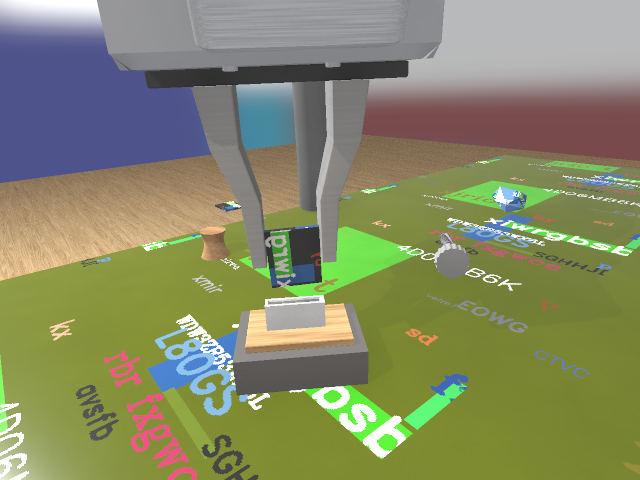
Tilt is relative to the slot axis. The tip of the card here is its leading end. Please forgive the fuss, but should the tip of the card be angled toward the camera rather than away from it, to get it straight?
Yes
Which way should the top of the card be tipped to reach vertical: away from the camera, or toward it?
away
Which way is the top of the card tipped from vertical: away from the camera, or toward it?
toward
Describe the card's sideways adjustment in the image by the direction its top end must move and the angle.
Right, 2°
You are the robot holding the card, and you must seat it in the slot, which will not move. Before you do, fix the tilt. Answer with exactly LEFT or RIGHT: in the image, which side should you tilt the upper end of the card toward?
RIGHT
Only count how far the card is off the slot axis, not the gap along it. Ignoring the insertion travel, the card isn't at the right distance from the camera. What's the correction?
Move it farther from the camera.
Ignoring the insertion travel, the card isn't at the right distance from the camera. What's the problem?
It's too close to the camera.
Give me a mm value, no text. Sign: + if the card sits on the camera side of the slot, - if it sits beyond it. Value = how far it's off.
2
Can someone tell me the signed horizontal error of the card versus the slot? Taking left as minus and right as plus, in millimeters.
+2 mm
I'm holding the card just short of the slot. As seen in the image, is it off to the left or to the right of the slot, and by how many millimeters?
To the right, 2 mm
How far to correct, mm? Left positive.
2 mm
